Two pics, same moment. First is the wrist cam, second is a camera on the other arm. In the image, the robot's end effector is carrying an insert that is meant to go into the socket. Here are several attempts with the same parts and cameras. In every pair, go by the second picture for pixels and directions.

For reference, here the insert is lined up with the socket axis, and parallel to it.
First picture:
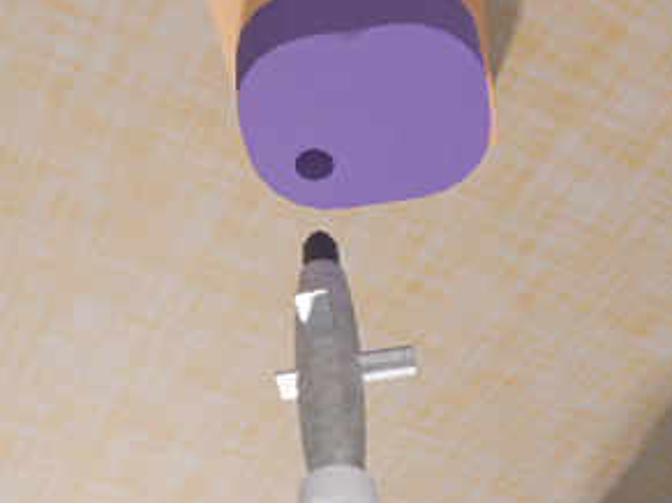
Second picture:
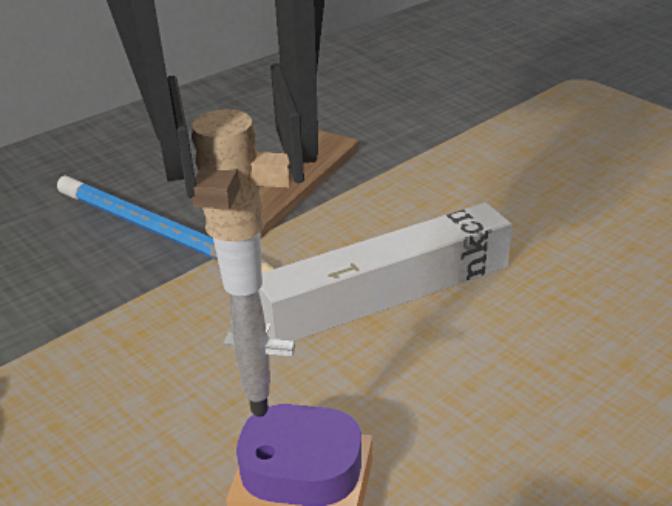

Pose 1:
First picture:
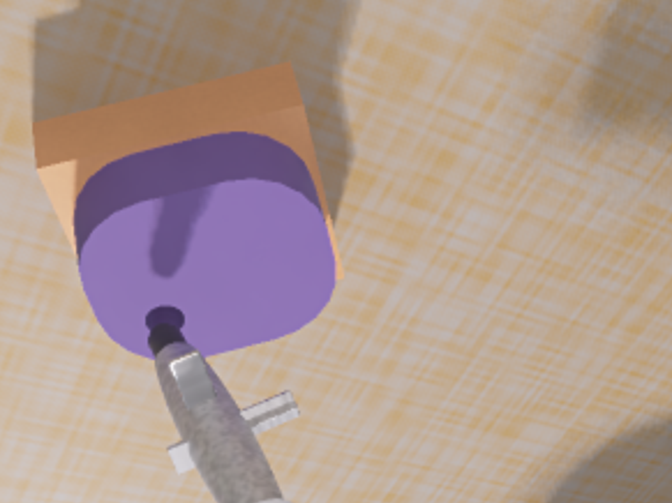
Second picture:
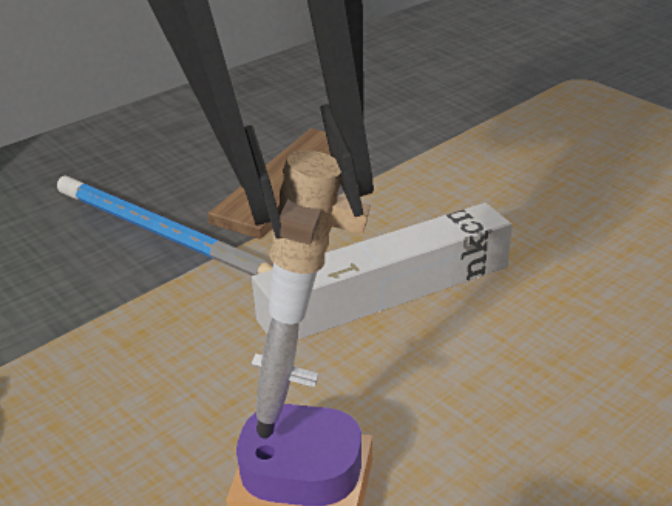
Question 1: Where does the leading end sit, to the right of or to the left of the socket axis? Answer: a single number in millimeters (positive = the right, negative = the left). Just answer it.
0.3
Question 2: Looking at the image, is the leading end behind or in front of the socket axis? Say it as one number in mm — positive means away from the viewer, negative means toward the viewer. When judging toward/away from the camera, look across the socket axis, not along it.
2.2
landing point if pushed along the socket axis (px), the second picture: (265,446)
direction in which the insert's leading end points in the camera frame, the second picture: [-0.20, 0.73, 0.66]

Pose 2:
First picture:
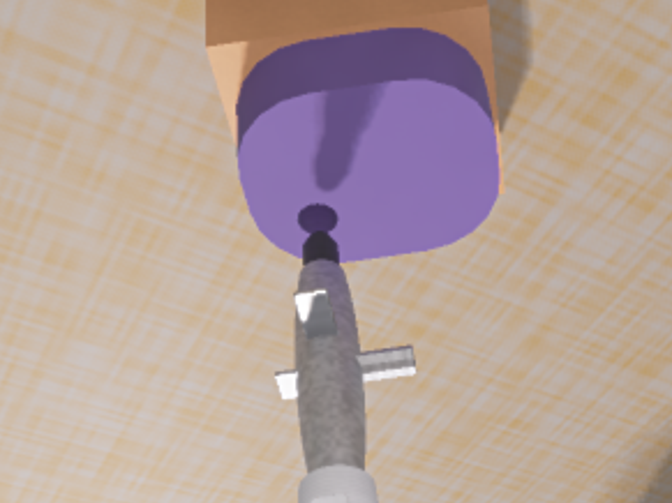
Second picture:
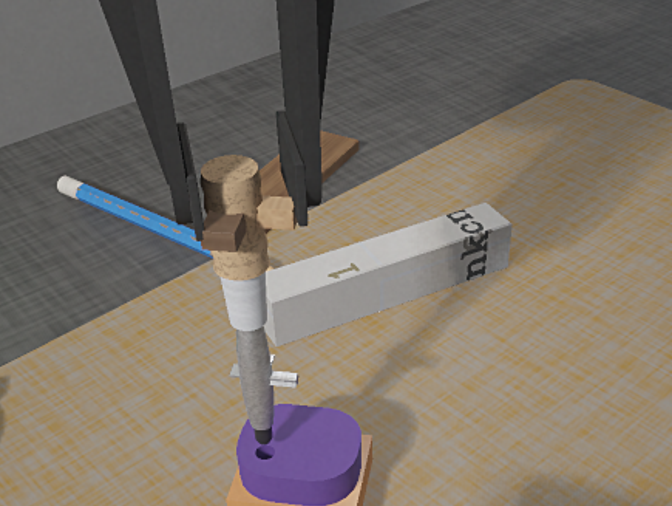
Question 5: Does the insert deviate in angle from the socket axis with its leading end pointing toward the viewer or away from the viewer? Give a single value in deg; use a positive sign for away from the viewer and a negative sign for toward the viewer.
0
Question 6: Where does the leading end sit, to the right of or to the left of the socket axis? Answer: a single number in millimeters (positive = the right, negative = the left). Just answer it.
0.2
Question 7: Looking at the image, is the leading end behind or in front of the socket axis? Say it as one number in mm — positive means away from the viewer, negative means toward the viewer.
0.2
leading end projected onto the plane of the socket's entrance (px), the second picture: (265,451)
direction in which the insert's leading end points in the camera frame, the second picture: [0.02, 0.72, 0.69]

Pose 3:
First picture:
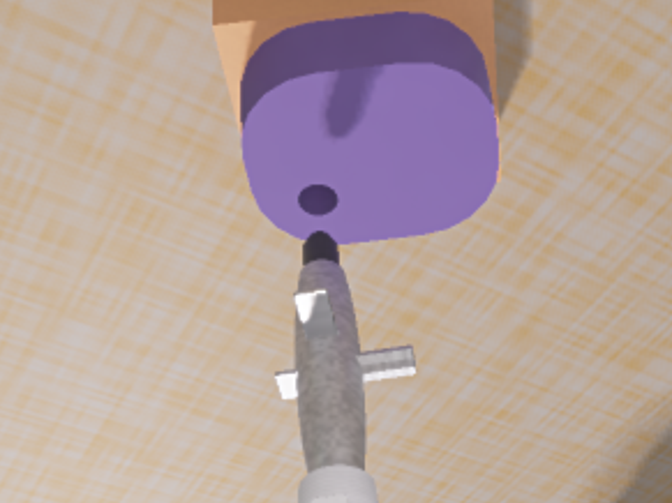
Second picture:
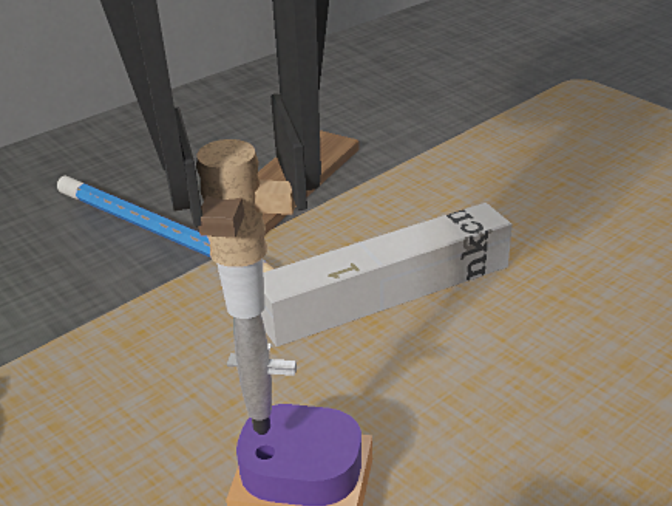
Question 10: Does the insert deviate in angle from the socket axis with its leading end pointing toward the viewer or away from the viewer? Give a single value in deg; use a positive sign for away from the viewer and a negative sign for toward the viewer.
0
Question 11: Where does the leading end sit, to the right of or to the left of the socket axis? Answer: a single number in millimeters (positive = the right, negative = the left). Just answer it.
0.0
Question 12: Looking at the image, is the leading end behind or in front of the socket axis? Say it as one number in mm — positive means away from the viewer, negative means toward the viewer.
0.3
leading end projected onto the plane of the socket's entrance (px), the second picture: (265,451)
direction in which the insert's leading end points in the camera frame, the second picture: [0.02, 0.72, 0.70]

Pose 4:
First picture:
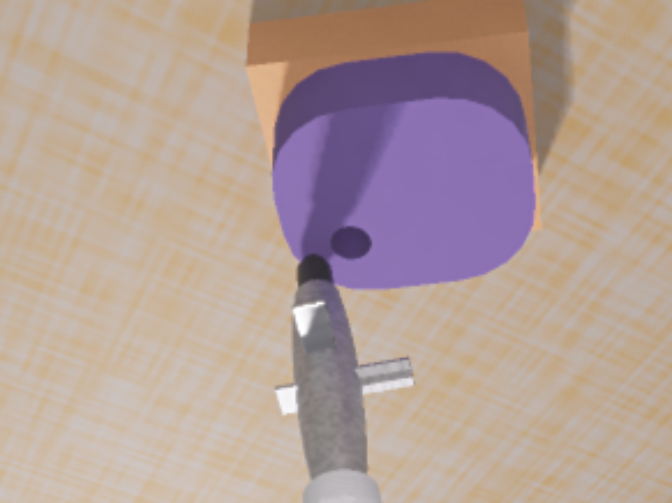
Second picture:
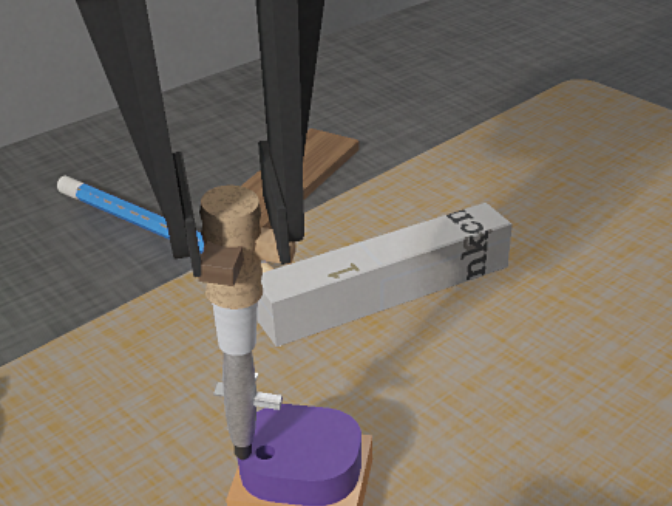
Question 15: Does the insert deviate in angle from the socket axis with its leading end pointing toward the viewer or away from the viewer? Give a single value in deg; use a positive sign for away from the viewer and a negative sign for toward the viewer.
3
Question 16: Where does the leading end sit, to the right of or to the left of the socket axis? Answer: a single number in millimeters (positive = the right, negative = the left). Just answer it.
-6.0
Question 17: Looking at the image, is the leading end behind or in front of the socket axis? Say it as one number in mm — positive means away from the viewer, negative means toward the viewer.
-0.3
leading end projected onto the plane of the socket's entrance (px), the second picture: (243,456)
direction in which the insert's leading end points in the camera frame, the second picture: [-0.05, 0.68, 0.73]
